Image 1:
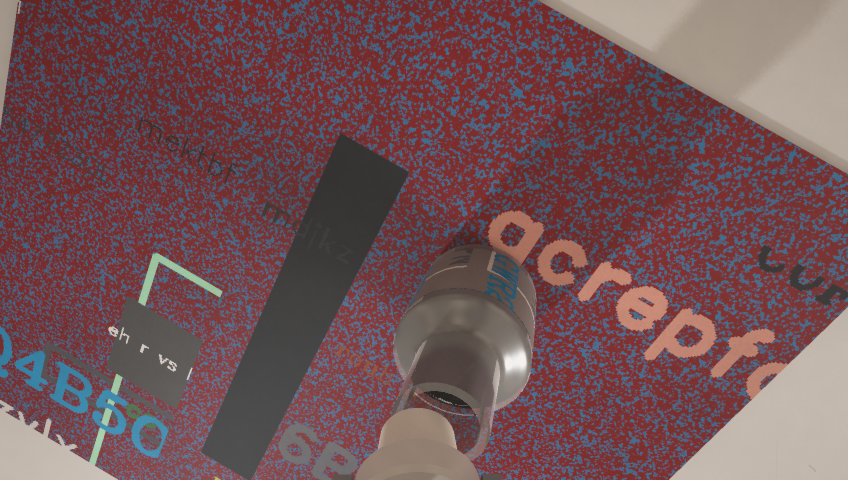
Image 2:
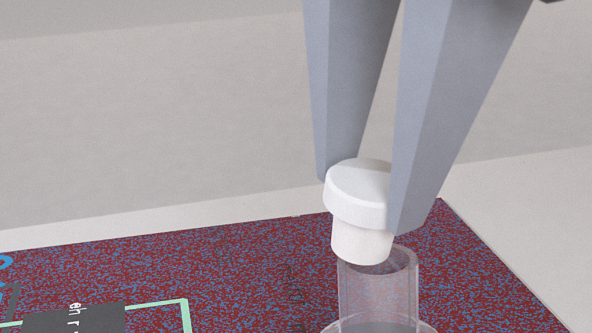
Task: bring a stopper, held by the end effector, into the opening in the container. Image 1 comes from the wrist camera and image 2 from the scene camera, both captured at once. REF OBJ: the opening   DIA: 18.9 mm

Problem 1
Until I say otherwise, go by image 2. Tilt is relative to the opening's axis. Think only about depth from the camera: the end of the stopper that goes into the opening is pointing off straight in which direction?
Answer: Away from the camera
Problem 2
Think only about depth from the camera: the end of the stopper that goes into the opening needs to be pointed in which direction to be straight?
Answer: Toward the camera
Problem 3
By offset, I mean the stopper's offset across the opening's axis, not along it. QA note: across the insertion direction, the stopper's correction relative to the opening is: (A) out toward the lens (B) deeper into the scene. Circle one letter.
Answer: A
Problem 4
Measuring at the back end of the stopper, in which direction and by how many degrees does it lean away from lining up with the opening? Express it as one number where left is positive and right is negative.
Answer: -10.0°
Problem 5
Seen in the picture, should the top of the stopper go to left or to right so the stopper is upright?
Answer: left
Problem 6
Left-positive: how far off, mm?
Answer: 4.9 mm
